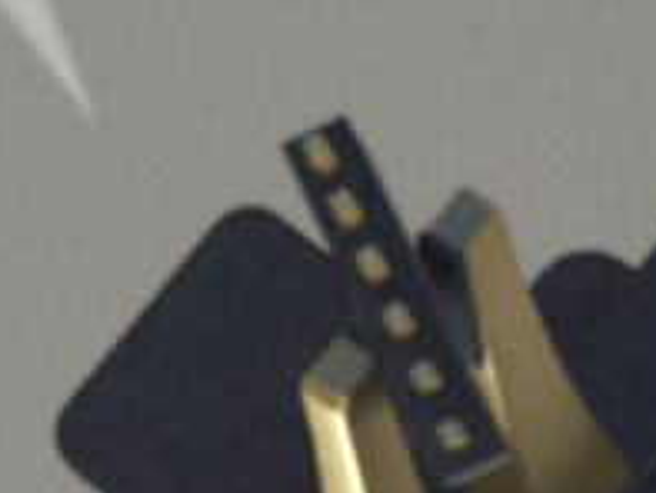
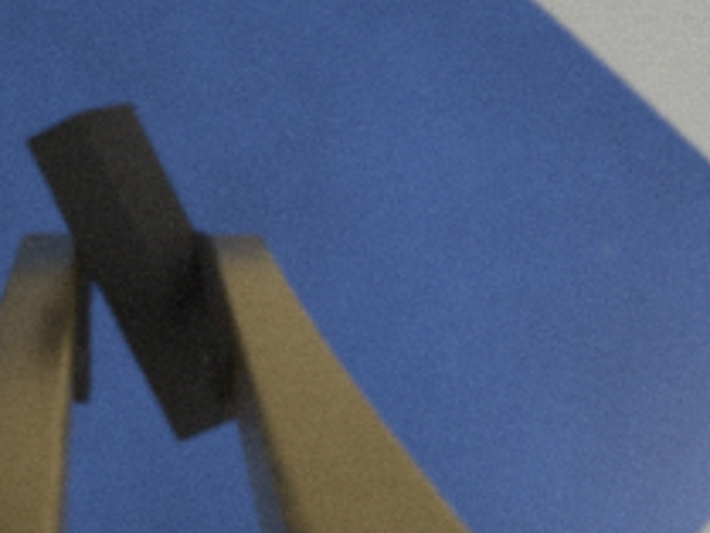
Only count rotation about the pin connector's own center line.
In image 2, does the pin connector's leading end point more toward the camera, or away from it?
Away
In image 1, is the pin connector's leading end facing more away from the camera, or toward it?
Toward
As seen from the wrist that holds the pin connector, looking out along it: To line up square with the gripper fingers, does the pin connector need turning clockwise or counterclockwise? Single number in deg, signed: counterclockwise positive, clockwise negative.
-28
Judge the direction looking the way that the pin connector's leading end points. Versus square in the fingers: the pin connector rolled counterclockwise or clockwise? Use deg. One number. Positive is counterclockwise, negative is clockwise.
28
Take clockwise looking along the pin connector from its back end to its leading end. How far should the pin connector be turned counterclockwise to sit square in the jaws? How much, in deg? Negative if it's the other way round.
-28
